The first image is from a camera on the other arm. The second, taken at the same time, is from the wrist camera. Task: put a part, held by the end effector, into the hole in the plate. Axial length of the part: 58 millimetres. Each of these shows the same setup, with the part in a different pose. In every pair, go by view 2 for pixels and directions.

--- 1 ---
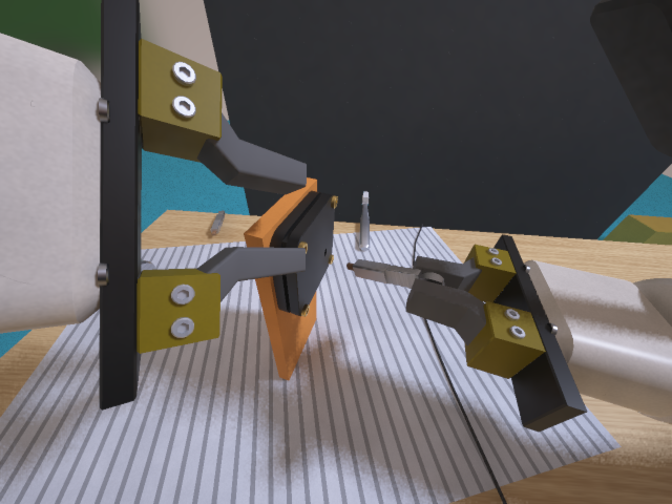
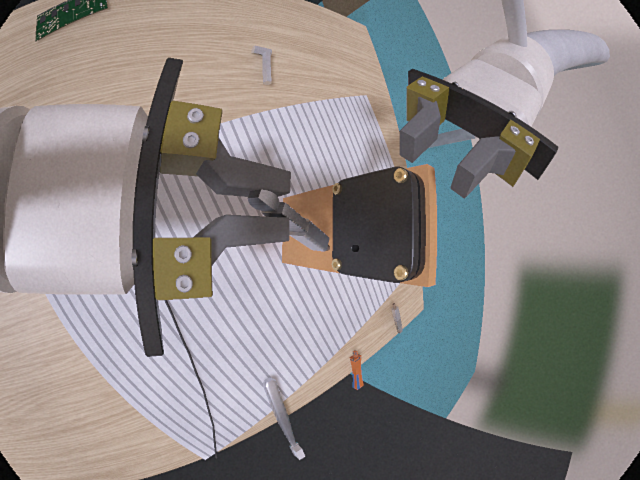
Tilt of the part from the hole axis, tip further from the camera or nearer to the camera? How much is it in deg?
Further, 26°

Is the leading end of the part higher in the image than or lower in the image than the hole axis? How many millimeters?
Higher, 0.6 mm

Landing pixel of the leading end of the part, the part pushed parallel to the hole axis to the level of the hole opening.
(347, 247)

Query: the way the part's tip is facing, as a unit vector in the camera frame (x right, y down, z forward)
[0.43, 0.34, 0.84]

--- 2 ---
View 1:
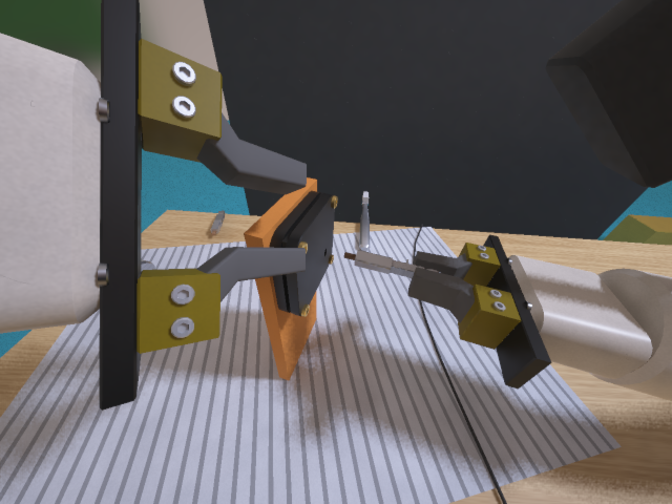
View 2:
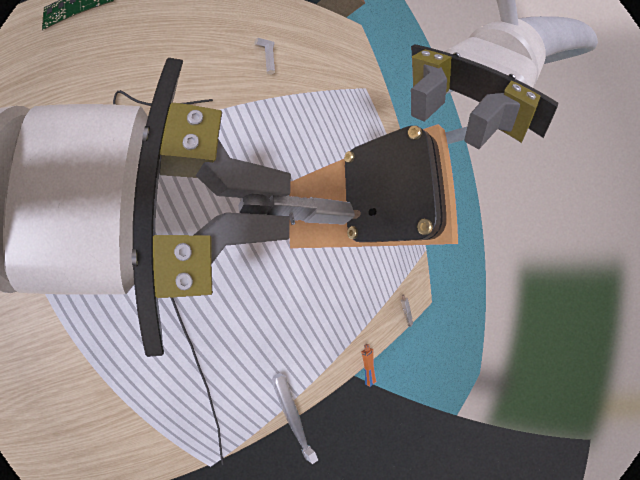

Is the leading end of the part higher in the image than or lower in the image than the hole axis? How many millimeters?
Lower, 2.2 mm

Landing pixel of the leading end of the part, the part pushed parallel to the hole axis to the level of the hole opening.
(372, 216)

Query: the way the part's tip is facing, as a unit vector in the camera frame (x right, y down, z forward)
[0.79, 0.00, 0.62]
